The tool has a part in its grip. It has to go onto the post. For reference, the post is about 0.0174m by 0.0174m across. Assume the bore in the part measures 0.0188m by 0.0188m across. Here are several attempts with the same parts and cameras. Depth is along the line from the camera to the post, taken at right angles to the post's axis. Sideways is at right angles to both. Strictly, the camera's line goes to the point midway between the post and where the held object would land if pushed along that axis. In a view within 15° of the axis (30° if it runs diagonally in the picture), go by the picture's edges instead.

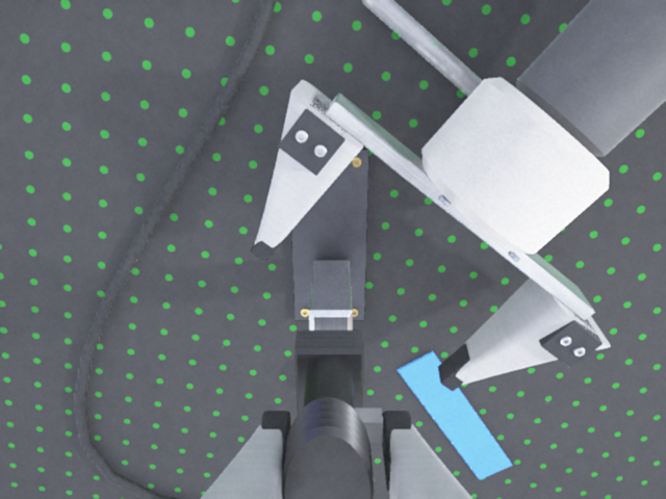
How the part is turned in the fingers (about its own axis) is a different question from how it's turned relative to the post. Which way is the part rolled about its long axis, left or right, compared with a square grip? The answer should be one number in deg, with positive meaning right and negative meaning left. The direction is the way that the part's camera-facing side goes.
0
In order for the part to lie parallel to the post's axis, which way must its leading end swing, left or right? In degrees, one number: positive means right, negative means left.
0
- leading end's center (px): [330, 353]
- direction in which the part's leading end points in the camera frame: [0.00, -0.40, 0.92]

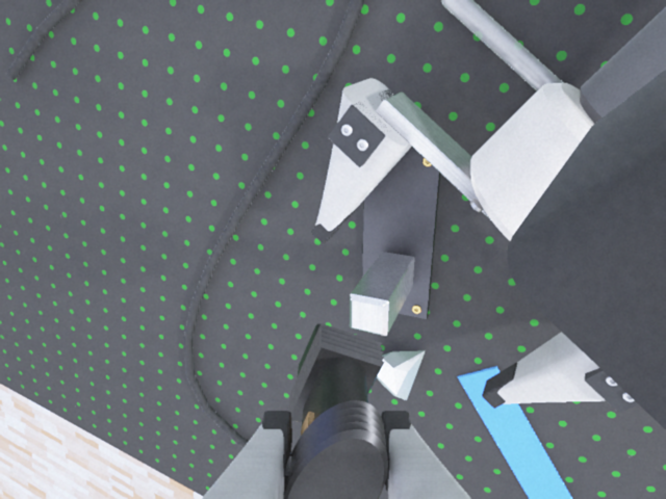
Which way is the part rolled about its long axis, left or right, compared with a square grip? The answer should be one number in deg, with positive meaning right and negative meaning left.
21
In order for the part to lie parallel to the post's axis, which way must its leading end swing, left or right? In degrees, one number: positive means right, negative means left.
19
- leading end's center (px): [334, 353]
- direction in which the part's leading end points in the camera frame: [0.00, -0.40, 0.92]

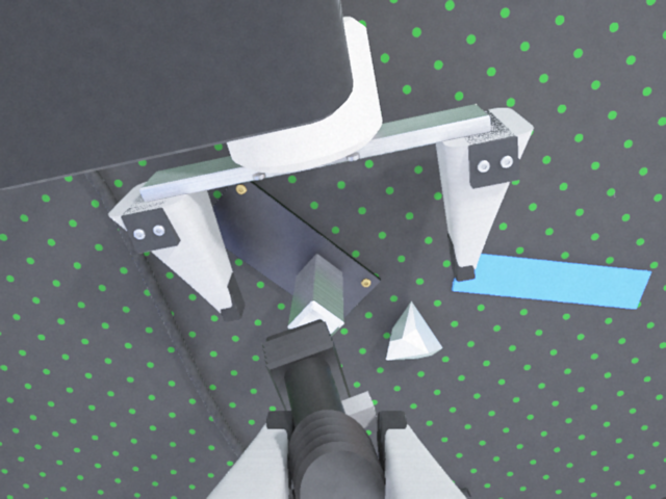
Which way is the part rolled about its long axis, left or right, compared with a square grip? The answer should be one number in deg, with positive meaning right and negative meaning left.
-13
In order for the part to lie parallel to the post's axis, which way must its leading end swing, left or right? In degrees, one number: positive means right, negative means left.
15
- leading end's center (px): [301, 348]
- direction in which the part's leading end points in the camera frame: [-0.25, -0.47, 0.85]

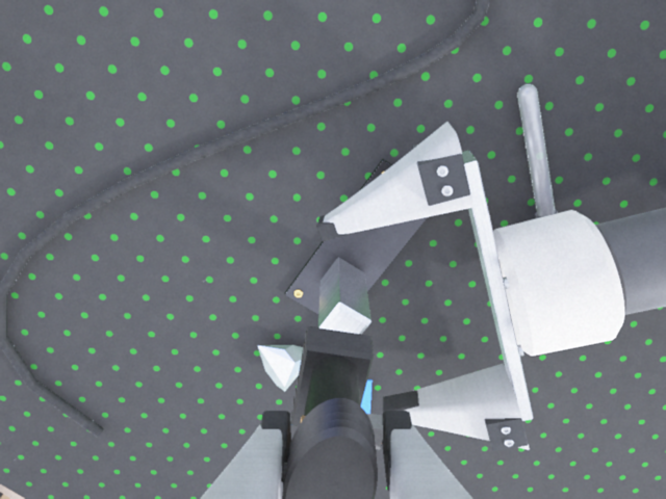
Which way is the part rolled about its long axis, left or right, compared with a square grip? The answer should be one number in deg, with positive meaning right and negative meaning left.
10
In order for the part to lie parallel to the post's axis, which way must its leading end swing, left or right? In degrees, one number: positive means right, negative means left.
0
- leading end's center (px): [331, 353]
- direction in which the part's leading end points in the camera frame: [0.00, -0.40, 0.92]

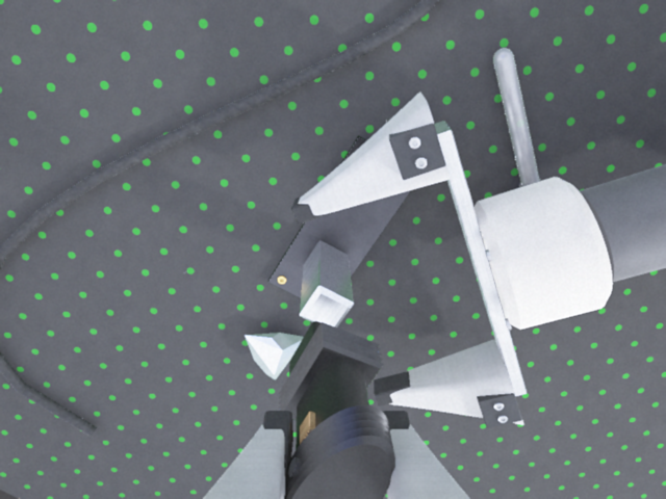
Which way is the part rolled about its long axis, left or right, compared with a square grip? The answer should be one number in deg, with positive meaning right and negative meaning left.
27
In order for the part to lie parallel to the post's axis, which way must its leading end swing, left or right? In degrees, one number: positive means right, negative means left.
2
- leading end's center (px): [327, 351]
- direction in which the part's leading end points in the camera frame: [-0.06, -0.43, 0.90]

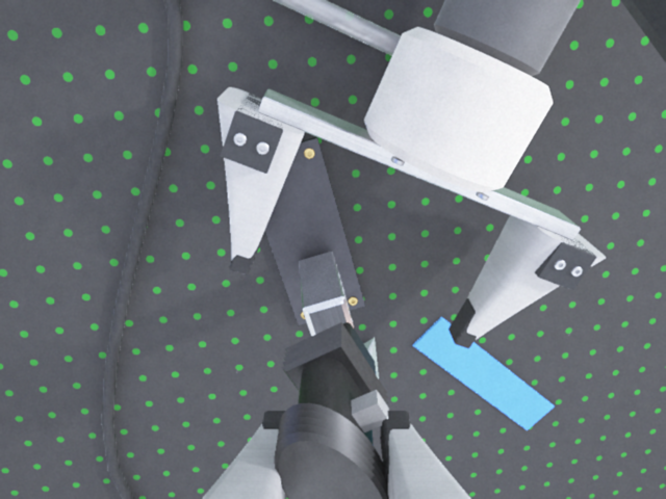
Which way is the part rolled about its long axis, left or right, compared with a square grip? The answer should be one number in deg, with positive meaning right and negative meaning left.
-29
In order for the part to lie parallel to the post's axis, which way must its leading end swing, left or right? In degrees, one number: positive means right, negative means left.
-7
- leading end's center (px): [337, 353]
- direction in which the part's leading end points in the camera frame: [0.01, -0.40, 0.92]

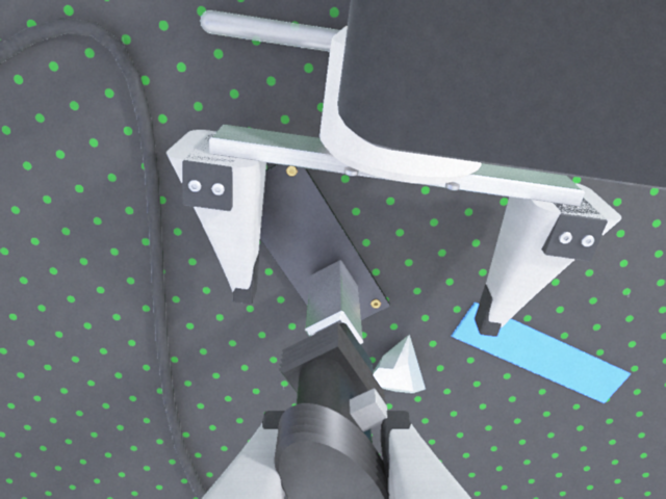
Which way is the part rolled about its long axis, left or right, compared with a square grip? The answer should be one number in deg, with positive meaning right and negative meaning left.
-30
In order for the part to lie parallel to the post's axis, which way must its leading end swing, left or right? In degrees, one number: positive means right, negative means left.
0
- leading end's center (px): [334, 354]
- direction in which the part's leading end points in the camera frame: [-0.01, -0.39, 0.92]

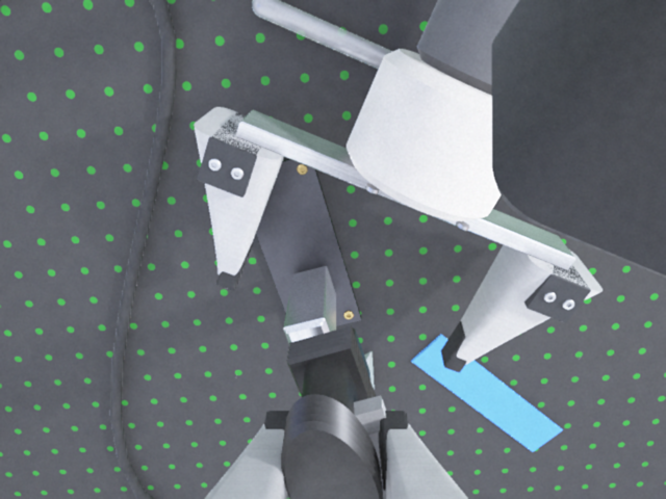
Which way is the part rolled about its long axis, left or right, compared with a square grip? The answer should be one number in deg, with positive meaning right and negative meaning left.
-18
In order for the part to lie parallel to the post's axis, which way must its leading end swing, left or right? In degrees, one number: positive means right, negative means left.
0
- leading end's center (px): [335, 357]
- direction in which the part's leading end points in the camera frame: [0.01, -0.35, 0.94]
